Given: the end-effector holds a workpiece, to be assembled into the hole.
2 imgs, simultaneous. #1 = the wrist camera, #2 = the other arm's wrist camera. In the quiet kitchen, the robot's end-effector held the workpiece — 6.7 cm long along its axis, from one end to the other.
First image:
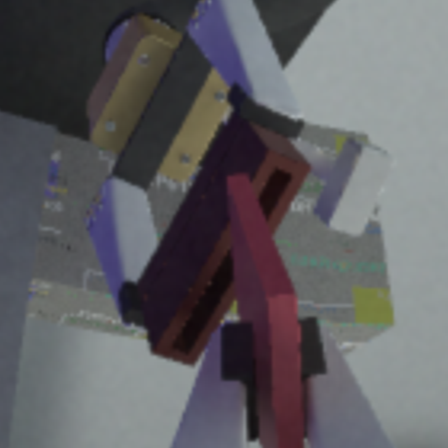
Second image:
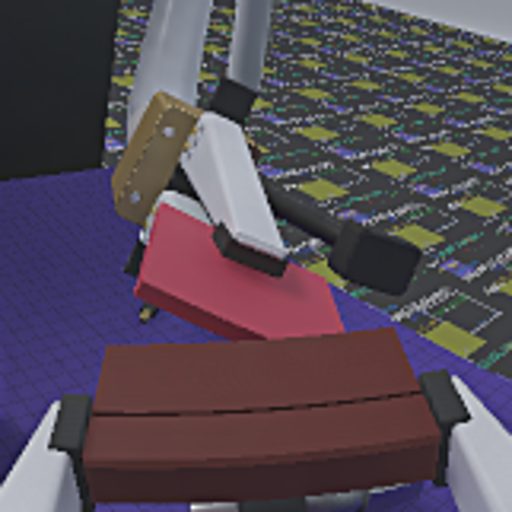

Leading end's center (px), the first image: (244, 280)
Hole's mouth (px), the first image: (230, 266)
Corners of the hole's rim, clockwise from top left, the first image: (274, 167), (293, 174), (187, 354), (169, 348)
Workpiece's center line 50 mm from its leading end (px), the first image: (275, 383)
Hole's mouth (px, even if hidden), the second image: (252, 360)
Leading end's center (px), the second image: (249, 339)
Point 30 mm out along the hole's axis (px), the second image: (246, 300)
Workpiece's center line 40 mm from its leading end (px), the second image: (244, 278)
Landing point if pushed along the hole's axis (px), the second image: (250, 350)
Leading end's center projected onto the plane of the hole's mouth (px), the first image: (240, 271)
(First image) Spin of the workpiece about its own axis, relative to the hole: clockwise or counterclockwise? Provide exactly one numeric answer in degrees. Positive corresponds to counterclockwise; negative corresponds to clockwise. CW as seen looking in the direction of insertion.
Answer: 30.9
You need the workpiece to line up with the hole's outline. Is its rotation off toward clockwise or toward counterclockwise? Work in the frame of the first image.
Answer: It's off toward counterclockwise.
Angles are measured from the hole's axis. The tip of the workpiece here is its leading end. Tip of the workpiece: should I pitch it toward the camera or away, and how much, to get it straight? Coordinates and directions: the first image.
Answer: Toward, 4.5°
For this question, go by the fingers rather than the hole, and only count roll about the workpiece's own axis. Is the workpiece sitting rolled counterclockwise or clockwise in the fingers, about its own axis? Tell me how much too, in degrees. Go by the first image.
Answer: Counterclockwise, 1.0 degrees
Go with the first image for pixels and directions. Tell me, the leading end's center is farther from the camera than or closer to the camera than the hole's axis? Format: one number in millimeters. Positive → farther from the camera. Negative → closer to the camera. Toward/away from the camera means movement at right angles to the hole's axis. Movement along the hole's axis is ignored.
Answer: 2.6
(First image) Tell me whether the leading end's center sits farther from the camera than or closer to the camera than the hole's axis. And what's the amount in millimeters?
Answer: Farther, 2.6 mm
